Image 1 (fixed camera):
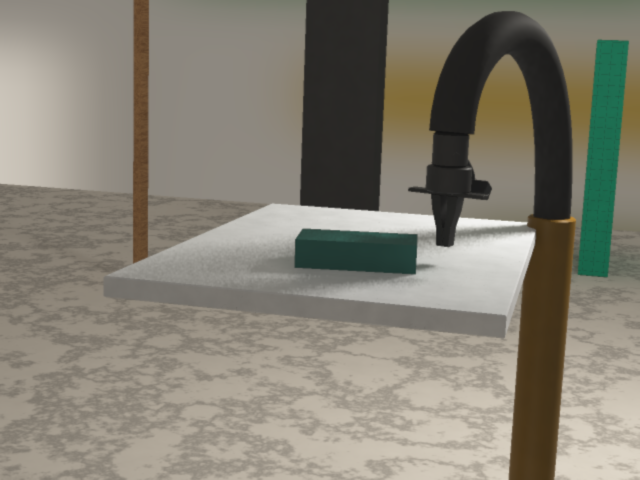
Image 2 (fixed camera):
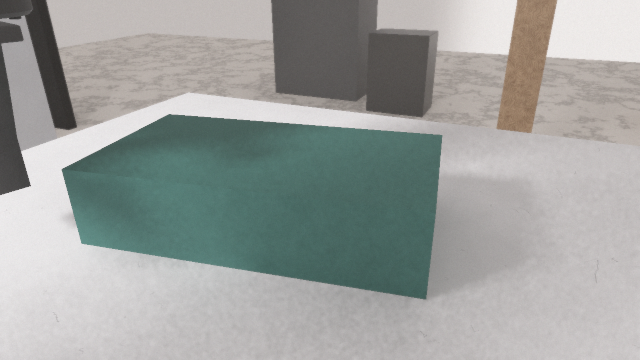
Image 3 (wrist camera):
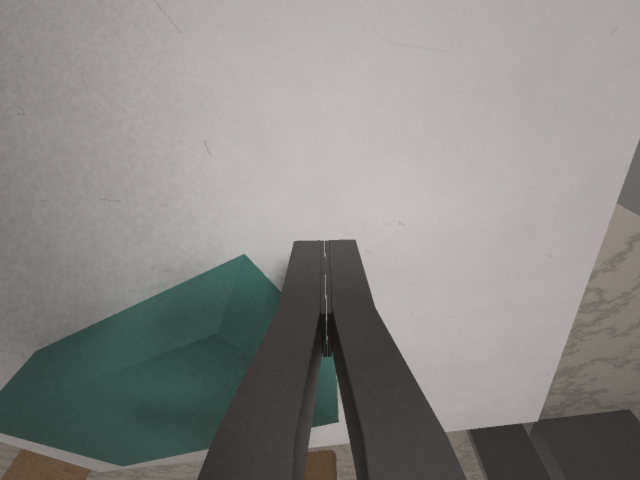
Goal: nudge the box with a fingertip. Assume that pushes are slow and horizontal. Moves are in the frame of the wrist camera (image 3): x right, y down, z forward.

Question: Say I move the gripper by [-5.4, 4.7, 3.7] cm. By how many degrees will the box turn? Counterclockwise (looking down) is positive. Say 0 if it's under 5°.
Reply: 0
